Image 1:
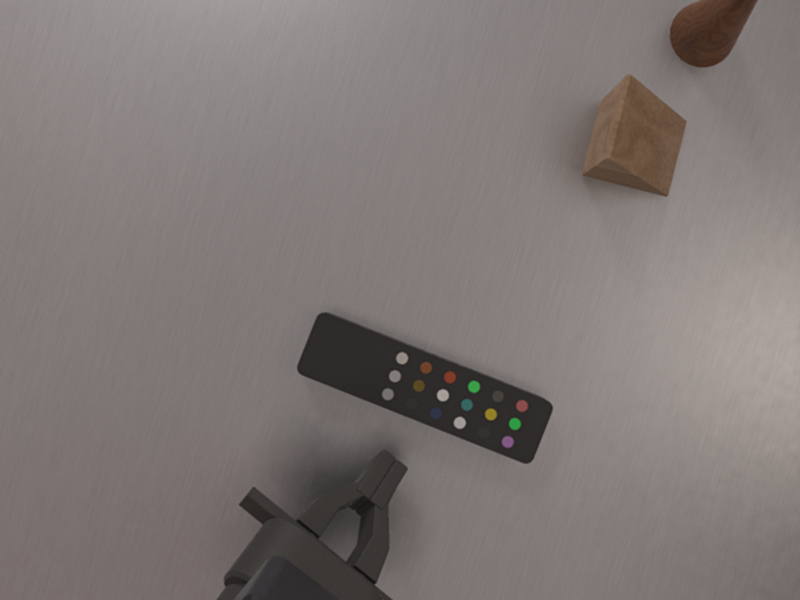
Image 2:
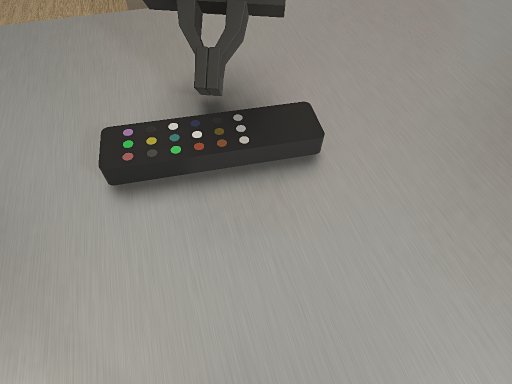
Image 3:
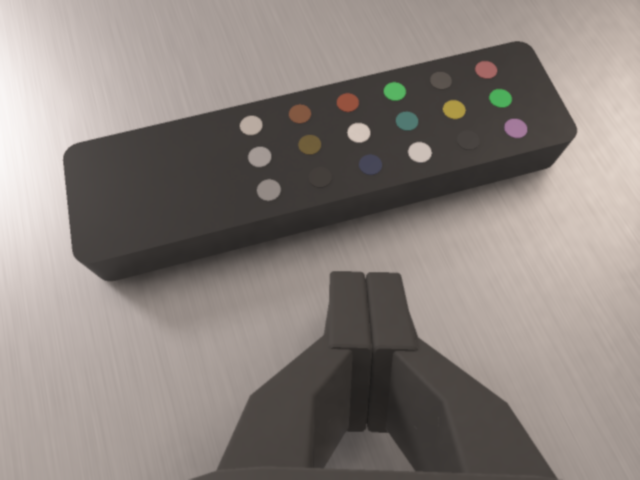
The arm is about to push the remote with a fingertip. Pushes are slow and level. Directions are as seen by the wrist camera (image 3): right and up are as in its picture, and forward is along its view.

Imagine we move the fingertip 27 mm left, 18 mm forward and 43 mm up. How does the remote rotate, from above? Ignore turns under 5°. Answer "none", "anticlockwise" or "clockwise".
clockwise

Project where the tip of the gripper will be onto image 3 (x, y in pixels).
(272, 167)

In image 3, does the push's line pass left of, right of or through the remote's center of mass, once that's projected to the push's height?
Left of it

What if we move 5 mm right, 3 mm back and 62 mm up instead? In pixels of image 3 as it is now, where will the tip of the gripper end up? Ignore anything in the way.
(383, 89)

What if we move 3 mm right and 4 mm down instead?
(373, 325)
